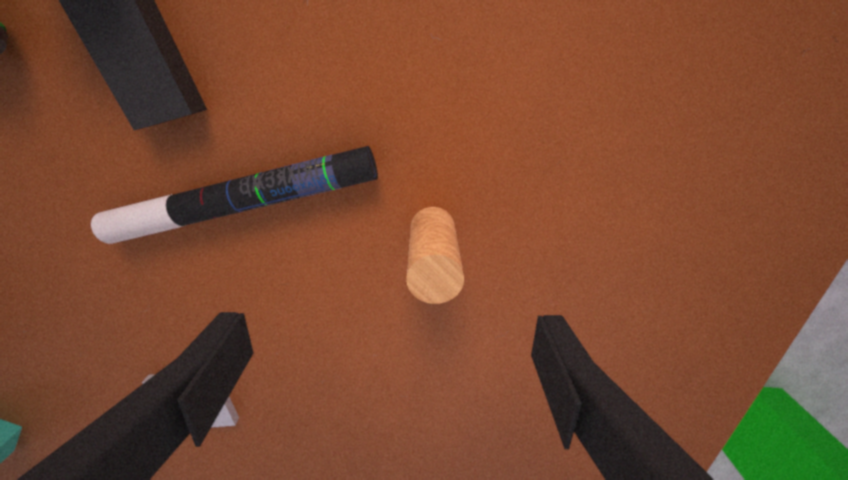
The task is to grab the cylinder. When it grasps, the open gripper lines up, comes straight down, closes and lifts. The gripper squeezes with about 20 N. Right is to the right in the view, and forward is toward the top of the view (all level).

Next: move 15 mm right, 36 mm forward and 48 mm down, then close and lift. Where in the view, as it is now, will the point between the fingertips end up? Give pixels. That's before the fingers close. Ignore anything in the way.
(434, 190)

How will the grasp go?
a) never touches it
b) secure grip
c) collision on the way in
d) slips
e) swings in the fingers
a

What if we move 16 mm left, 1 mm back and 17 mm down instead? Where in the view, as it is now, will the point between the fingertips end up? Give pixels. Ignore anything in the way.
(353, 308)

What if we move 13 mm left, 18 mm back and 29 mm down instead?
(367, 321)
